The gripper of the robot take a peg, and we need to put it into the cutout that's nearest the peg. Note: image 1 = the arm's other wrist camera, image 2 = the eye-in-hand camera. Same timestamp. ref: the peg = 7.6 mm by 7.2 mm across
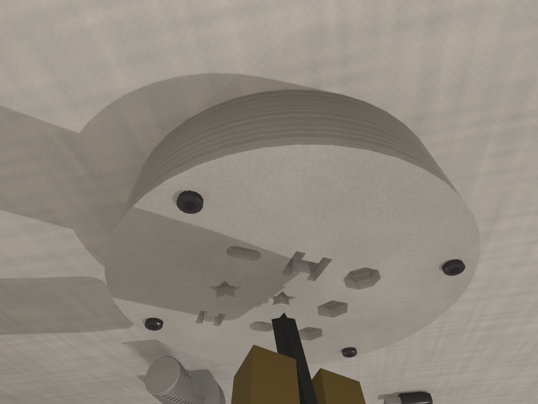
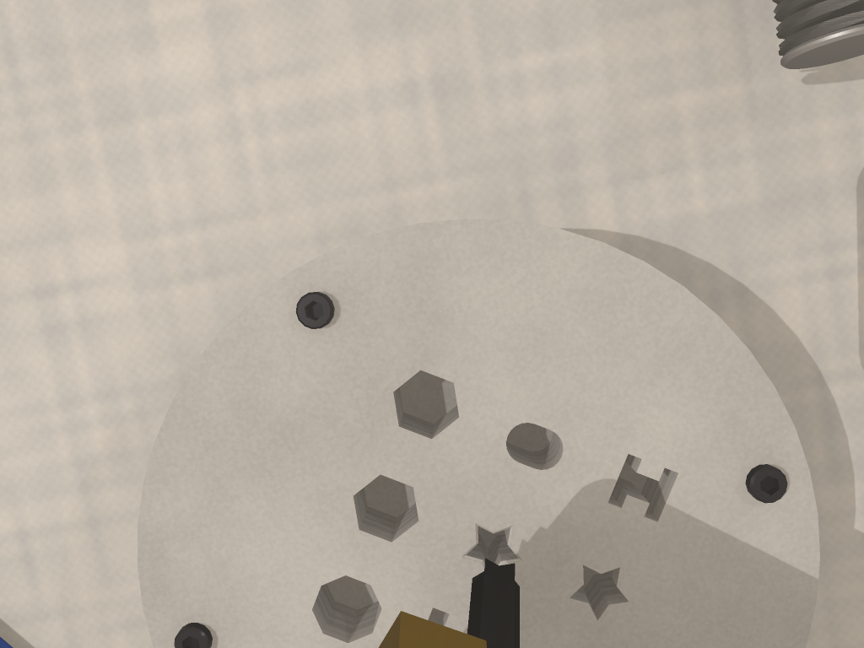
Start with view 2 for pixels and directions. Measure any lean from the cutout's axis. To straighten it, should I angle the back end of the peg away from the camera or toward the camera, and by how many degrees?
Toward the camera, 17 degrees

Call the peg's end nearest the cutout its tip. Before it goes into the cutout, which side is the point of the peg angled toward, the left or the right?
It's angled toward the right.

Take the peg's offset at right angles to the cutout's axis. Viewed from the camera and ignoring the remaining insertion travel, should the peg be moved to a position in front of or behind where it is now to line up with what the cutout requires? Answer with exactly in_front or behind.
in_front

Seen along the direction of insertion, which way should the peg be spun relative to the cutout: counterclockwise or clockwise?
It should be spun counterclockwise.

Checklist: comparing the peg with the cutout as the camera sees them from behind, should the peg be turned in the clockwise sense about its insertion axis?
No

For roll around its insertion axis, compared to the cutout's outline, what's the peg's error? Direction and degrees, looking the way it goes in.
Clockwise 5°
